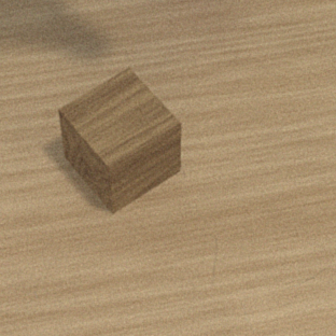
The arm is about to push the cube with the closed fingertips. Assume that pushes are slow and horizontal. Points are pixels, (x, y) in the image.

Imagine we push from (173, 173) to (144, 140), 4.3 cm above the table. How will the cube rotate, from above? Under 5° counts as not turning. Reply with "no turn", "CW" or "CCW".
CCW
